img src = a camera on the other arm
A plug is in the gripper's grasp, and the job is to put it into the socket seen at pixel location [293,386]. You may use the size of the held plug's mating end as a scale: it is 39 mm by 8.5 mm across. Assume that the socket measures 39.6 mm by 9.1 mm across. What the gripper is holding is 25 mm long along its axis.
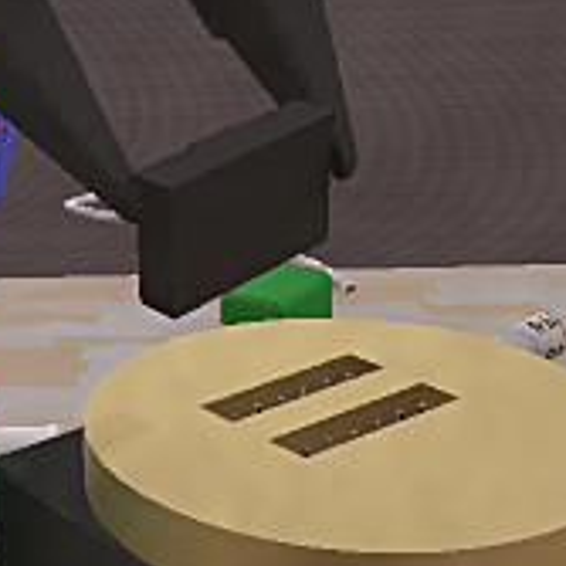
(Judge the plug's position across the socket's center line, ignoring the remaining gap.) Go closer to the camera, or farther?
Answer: Farther.

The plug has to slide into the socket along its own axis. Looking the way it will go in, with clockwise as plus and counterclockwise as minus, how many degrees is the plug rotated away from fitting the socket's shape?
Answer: -5°

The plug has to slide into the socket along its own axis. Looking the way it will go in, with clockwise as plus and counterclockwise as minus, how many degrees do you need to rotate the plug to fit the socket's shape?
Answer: +5°

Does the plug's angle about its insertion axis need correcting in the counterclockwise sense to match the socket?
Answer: No.

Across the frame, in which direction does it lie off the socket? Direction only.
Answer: left

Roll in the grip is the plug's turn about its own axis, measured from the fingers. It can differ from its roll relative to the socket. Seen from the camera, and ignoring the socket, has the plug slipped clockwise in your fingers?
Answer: No

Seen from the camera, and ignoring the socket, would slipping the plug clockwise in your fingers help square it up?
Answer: Yes

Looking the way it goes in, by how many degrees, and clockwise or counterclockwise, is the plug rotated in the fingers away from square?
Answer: It's rotated 13° counterclockwise away from square.

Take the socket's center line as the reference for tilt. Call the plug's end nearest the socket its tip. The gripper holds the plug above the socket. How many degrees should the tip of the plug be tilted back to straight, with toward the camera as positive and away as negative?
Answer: +9°

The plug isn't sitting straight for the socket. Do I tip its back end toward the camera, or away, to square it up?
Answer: Away
